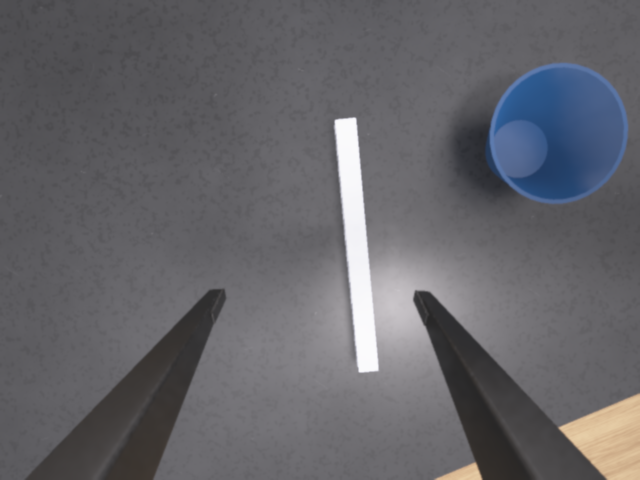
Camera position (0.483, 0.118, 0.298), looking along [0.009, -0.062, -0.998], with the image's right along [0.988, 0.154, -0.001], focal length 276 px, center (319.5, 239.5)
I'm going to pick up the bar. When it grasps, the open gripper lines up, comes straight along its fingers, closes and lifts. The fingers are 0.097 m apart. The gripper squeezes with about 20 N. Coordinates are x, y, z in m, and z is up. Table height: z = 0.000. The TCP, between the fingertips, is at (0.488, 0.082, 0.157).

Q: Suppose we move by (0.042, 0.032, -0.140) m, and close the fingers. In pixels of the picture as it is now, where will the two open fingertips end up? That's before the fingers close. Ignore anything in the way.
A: (318, 233) and (413, 234)

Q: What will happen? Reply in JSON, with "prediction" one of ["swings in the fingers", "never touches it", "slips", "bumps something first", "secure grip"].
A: {"prediction": "secure grip"}
